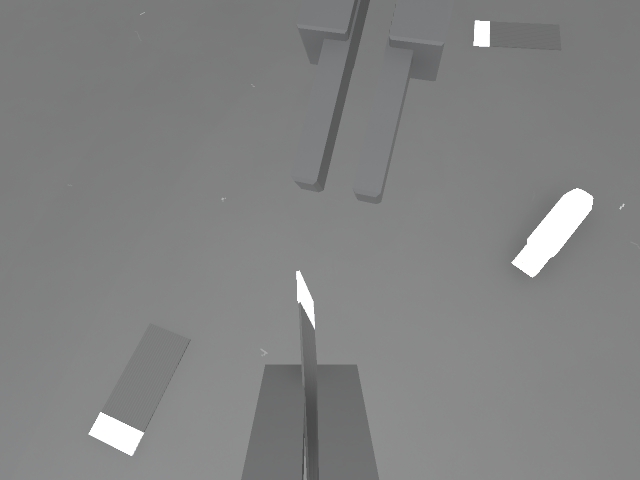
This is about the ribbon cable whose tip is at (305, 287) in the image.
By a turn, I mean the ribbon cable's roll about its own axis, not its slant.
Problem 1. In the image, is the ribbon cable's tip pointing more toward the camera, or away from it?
Away
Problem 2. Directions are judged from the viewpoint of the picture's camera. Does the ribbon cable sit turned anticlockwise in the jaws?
Yes
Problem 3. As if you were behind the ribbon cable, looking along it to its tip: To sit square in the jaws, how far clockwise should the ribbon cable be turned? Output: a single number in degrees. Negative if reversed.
10
